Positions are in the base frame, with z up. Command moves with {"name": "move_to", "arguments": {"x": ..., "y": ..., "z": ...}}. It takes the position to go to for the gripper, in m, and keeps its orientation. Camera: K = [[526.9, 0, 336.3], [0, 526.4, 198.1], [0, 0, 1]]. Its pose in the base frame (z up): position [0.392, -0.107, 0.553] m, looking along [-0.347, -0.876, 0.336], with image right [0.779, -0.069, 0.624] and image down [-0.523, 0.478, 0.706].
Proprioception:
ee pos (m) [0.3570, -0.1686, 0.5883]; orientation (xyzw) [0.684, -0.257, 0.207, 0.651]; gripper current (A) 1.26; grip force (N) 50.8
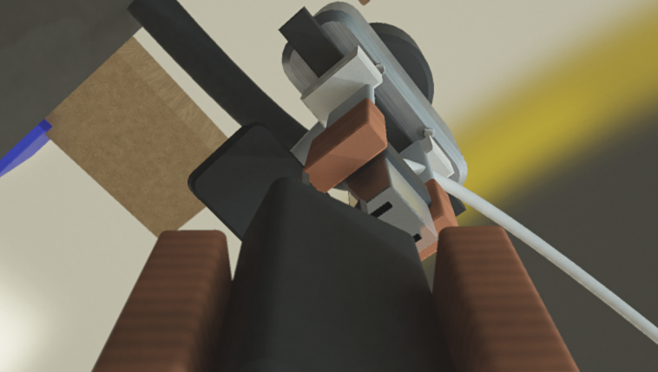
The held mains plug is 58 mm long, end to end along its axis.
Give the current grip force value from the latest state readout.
50.8 N
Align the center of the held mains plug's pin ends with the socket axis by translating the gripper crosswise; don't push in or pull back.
{"name": "move_to", "arguments": {"x": 0.3566, "y": -0.1705, "z": 0.6164}}
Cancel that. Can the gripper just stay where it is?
{"name": "move_to", "arguments": {"x": 0.3570, "y": -0.1686, "z": 0.5883}}
